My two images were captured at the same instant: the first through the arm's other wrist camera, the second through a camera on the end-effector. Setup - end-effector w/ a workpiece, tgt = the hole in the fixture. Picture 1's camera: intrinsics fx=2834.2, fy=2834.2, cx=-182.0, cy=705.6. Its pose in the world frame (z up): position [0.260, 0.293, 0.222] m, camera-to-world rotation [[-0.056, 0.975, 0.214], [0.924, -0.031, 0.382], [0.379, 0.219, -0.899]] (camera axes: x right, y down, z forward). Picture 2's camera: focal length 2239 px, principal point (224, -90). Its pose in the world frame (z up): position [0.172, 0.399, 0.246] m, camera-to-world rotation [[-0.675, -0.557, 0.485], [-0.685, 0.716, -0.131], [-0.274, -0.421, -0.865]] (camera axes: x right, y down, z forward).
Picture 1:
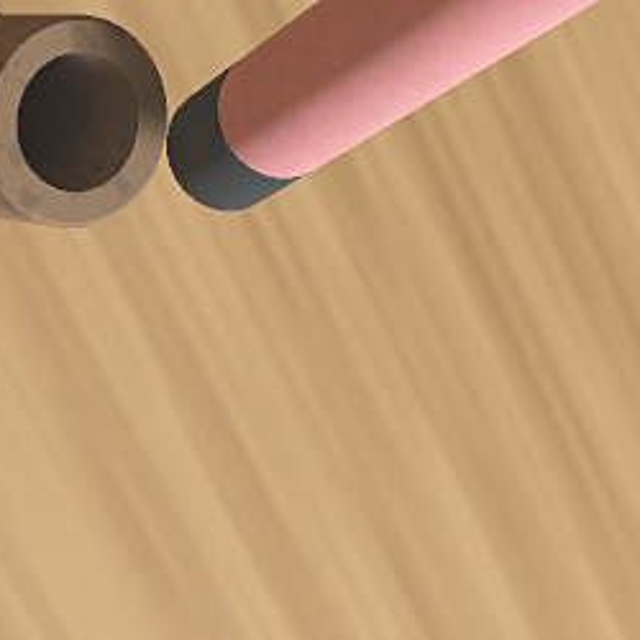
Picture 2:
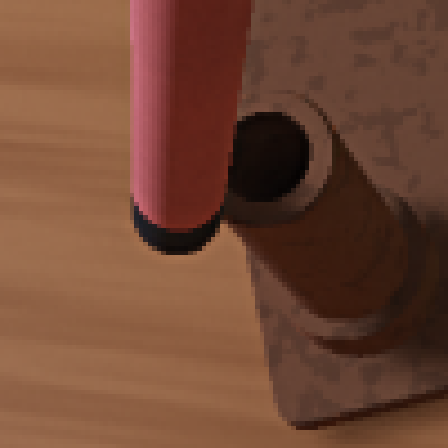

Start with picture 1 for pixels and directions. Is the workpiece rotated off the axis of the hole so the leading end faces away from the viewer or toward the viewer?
Away
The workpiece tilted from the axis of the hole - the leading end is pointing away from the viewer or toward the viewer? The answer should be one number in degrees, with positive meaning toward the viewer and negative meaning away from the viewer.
-11
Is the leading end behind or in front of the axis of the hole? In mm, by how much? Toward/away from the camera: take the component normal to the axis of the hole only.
Behind, 10 mm
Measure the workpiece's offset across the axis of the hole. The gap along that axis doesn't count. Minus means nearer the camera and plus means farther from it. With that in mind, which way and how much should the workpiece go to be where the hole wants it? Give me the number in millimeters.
-10 mm
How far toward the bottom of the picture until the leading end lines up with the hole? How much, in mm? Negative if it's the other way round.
-1
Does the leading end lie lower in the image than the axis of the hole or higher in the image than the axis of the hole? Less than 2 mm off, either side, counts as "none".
none
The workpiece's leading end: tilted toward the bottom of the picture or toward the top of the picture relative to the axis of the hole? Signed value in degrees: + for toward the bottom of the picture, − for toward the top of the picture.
15
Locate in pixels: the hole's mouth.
(78, 122)
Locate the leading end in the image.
(220, 152)
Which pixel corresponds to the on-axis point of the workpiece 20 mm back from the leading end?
(335, 76)
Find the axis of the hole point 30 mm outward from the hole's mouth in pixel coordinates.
(312, 139)
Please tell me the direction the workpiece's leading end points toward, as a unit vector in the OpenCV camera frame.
[-0.22, 0.05, 0.98]
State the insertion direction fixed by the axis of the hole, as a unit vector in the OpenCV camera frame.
[-0.38, -0.22, 0.90]
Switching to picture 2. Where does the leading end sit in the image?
(177, 214)
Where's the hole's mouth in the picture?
(264, 156)
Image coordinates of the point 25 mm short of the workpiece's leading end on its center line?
(182, 142)
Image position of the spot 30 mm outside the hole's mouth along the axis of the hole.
(174, 43)
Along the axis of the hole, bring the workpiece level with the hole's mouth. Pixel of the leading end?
(184, 221)
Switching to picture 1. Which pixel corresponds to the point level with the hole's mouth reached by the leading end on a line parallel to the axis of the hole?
(202, 150)
